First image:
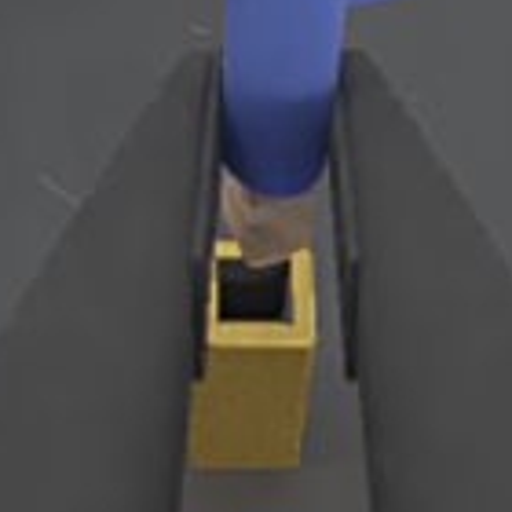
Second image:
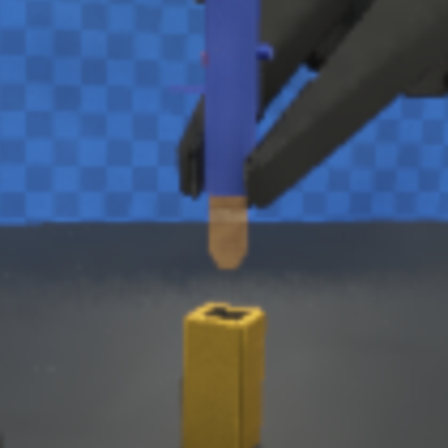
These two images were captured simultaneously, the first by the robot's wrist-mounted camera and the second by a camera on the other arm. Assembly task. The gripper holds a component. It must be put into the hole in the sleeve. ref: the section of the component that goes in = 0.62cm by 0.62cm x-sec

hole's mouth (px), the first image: [254, 289]
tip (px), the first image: [263, 253]
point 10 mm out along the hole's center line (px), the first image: [259, 227]
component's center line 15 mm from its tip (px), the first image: [273, 140]
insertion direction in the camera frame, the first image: [-0.06, 0.75, 0.66]
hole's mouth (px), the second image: [226, 313]
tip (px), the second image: [228, 267]
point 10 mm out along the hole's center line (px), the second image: [228, 257]
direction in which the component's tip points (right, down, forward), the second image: [-0.04, 0.95, 0.30]
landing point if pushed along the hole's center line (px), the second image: [226, 311]
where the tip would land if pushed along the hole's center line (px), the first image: [259, 302]
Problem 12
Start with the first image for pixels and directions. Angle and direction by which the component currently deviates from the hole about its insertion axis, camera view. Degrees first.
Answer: 19° counterclockwise
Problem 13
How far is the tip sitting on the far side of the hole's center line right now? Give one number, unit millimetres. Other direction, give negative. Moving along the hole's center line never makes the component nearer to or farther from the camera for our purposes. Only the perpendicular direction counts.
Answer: -1.3
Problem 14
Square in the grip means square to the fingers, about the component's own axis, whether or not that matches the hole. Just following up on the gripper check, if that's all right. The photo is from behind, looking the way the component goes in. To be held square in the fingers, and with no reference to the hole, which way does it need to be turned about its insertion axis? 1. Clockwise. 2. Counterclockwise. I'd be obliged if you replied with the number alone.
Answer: 1
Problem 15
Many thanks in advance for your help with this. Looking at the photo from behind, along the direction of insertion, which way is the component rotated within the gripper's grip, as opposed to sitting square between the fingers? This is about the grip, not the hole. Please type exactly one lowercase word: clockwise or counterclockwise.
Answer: counterclockwise
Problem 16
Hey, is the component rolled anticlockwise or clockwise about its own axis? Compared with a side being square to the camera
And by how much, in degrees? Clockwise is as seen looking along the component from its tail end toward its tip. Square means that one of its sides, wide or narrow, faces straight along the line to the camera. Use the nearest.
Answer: 23 deg anticlockwise
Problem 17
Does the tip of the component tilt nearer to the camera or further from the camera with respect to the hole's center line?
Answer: nearer
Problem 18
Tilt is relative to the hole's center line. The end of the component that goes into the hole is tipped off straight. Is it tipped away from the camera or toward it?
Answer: toward
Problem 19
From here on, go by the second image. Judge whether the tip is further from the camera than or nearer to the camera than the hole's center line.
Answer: further
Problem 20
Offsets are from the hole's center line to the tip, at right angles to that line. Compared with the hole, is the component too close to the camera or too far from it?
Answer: Too far
